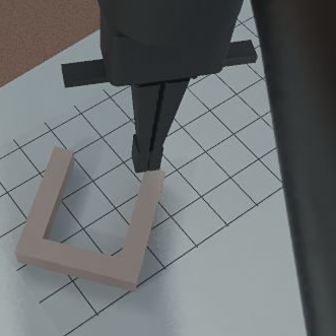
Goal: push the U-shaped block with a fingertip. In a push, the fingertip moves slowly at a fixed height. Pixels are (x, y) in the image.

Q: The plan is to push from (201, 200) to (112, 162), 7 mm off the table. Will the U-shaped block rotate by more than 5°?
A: Yes
